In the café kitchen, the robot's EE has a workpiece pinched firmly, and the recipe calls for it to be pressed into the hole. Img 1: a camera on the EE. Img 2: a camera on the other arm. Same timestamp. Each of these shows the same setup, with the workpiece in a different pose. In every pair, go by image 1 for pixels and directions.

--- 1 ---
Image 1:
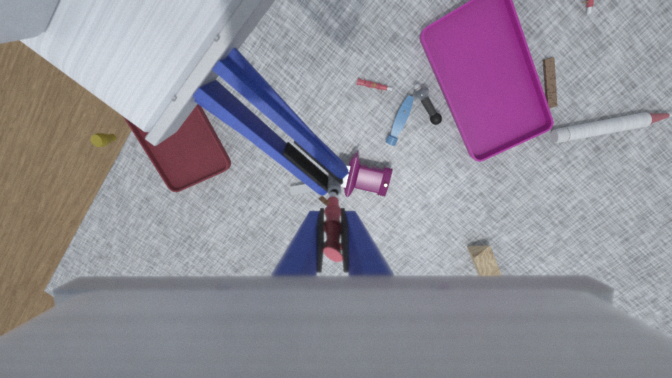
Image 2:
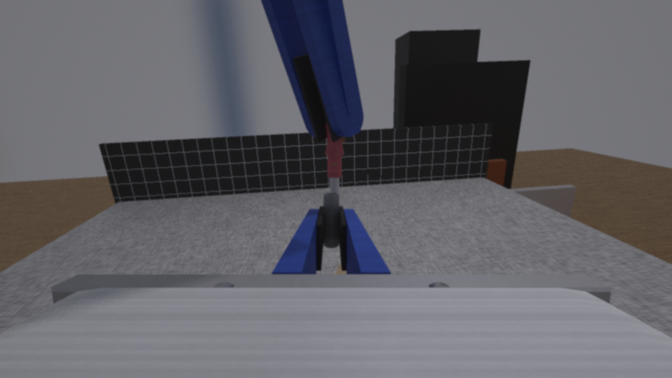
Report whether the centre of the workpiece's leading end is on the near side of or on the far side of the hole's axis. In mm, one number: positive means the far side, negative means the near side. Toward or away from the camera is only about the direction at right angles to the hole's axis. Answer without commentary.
1.0
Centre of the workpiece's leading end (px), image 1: (332, 194)
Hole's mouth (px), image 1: (334, 192)
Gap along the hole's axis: 0.7 mm

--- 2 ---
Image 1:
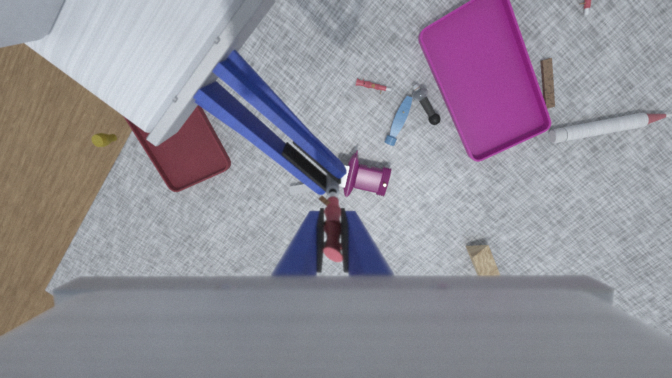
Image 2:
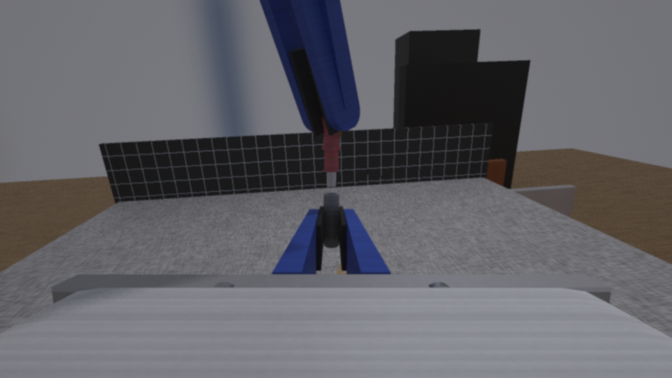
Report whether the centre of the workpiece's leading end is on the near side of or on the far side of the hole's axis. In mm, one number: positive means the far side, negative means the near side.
0.0
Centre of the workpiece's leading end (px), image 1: (332, 194)
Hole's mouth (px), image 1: (332, 192)
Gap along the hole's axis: 3.1 mm

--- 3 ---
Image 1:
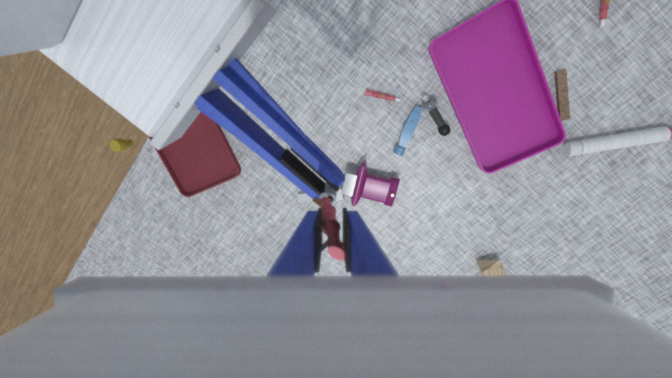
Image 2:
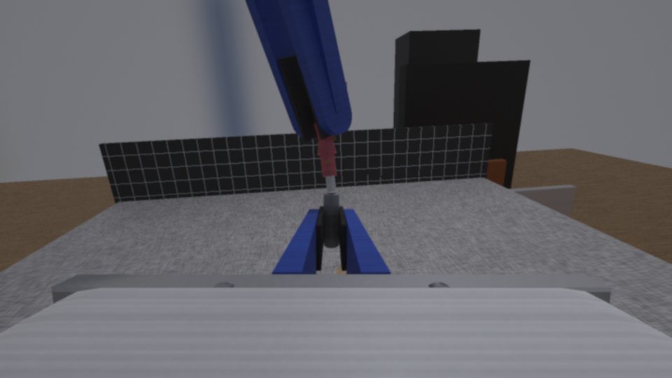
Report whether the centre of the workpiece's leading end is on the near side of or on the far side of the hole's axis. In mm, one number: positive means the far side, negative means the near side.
-2.3
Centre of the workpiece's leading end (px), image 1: (323, 195)
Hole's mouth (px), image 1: (329, 199)
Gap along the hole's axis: 1.5 mm

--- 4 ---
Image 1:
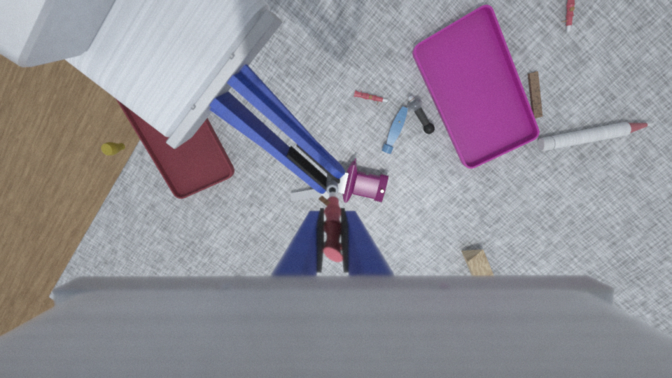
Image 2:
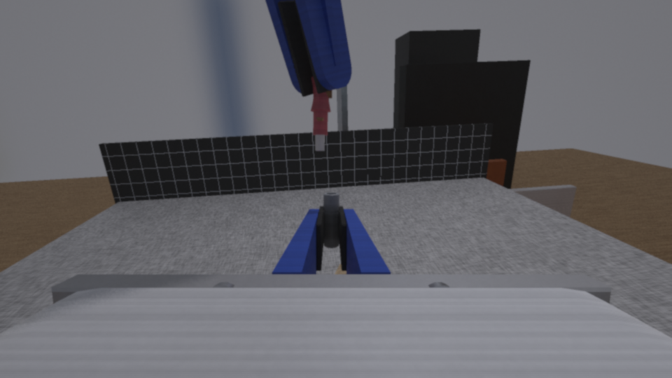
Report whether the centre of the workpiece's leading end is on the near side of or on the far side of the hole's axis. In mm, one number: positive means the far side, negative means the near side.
-6.6
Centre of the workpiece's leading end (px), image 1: (332, 194)
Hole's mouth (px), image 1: (332, 190)
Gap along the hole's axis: 18.6 mm

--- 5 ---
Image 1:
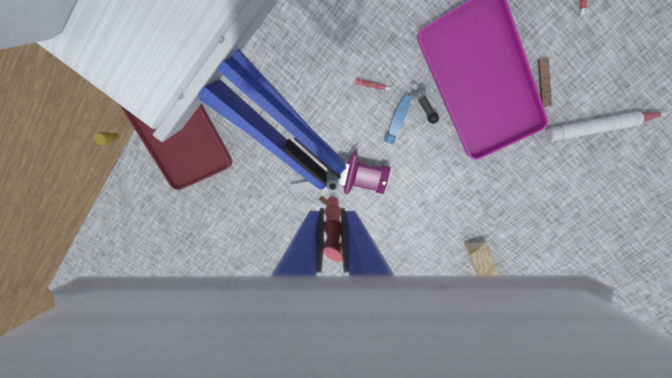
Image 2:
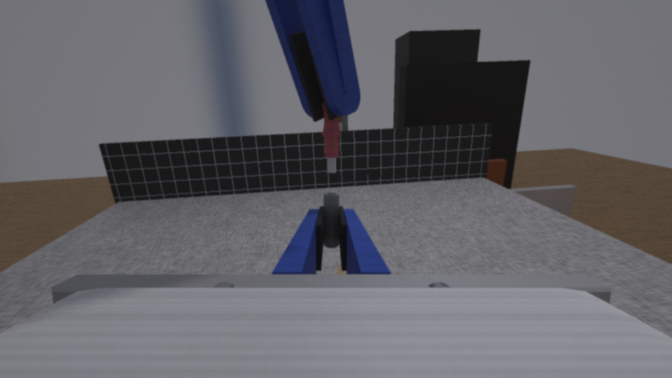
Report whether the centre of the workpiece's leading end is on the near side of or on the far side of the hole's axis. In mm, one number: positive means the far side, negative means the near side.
0.1
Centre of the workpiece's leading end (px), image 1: (332, 195)
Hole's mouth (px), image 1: (332, 186)
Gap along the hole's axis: 9.1 mm
